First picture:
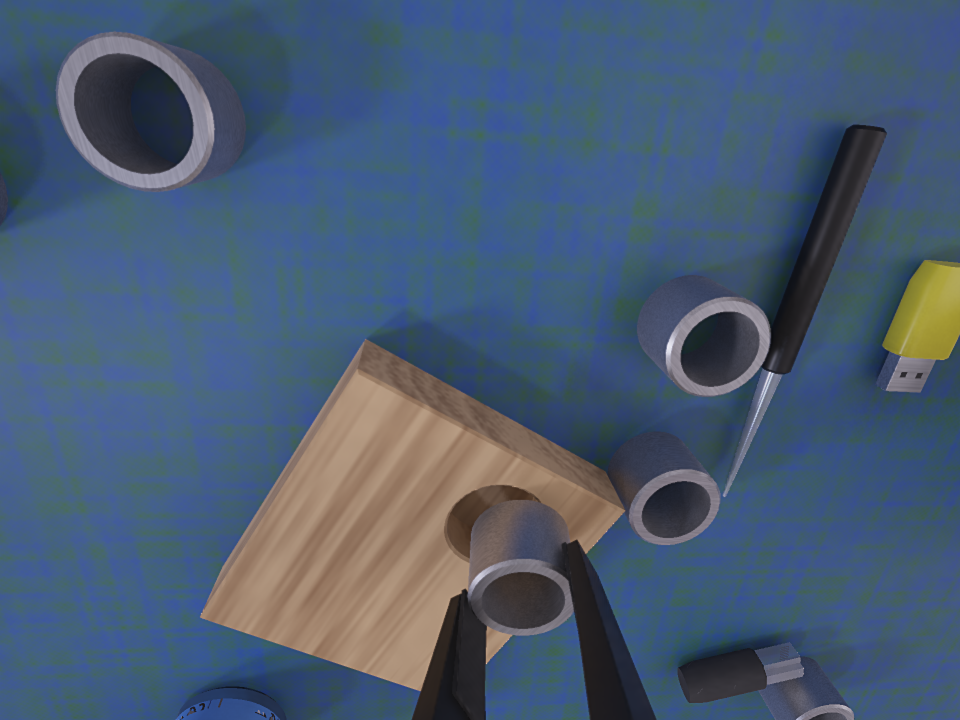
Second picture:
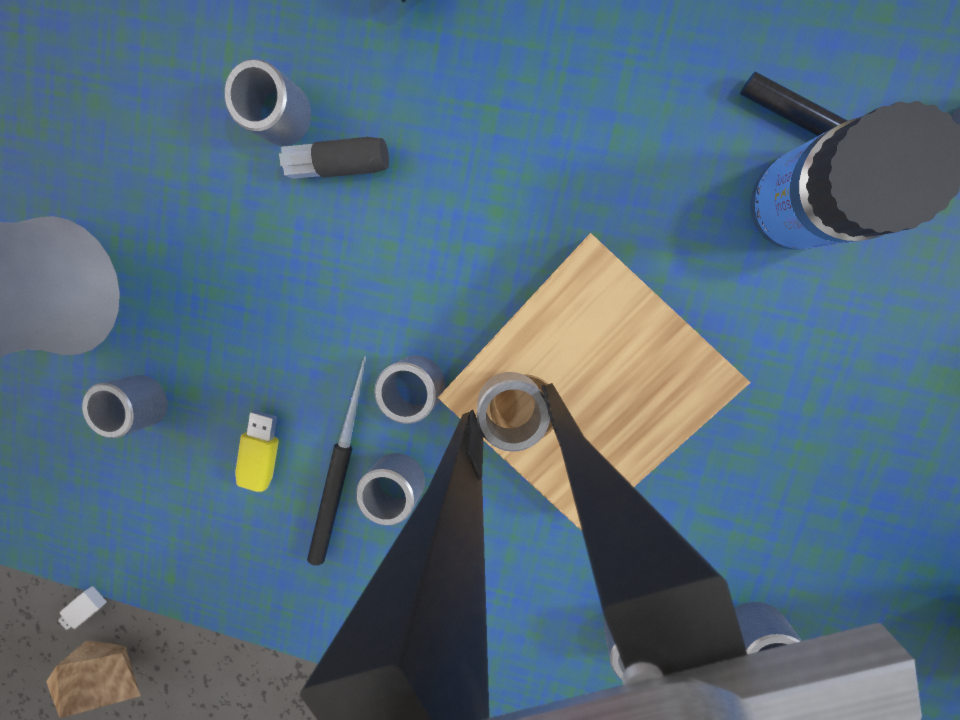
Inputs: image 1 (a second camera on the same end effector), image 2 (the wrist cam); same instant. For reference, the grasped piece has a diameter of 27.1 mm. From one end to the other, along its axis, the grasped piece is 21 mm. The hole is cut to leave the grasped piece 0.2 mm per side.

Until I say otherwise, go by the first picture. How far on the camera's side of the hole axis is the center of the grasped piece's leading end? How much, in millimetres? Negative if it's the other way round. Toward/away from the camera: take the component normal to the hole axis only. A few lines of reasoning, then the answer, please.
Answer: The first picture: leading end at [519, 537], hole at [496, 527]
The second picture: leading end at [509, 404], hole at [524, 408]
Let g be the gap along the axis, d the offset away from the first picture's camera, and s the offset to the right in the first picture
s ≈ 5.9 mm
In the first picture it looks 3.8 mm out along the axis: 0.67 g + 0.75 d - 0.02 s = 3.8
In the second picture it looks -0.9 mm out along the axis: 0.26 g - 0.96 d + 0.14 s = -0.9
Solving: g = 2.9 mm, d = 2.6 mm
Answer: -2.6
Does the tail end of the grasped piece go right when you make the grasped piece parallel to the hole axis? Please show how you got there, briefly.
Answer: Leading end at [519, 537]
20 mm back along its center line: [523, 598]
If it were straight, that would be at [533, 594]
The difference has a component of 10.6 px left
At about 4.1 px/mm, that's 10.6 / 4.1 = 2.6 mm
Its tail end leans asin(2.6 / 20) = 7° that way, so its leading end points right
Answer: yes
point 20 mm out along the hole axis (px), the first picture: [506, 582]
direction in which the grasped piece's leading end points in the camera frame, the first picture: [0.01, -0.47, 0.89]
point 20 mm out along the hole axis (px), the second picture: [522, 422]
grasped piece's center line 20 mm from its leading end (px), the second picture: [513, 415]
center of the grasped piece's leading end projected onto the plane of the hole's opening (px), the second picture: [510, 402]
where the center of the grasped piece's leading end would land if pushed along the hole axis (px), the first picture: [518, 530]
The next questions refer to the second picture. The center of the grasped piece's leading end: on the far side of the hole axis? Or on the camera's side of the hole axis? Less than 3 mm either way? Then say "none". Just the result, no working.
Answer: none
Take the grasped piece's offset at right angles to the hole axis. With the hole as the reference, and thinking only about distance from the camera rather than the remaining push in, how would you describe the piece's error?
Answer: Closer to the camera than the target
